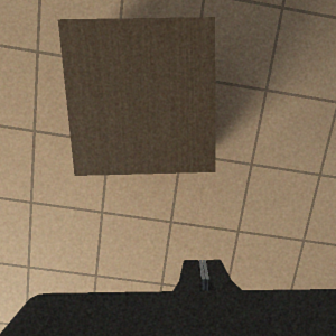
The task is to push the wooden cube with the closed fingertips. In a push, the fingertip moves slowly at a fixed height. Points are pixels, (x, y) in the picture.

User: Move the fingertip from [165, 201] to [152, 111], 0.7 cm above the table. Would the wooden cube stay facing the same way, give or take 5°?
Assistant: Yes.
